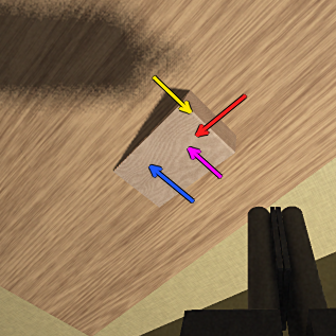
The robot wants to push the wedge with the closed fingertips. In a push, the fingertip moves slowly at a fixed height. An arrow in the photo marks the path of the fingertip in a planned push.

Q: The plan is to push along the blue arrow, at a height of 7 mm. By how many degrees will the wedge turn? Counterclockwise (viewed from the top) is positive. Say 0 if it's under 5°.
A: -37

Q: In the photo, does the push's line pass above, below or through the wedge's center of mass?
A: Below it

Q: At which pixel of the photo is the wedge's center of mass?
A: (182, 148)

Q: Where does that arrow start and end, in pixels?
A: From (192, 200) to (151, 166)
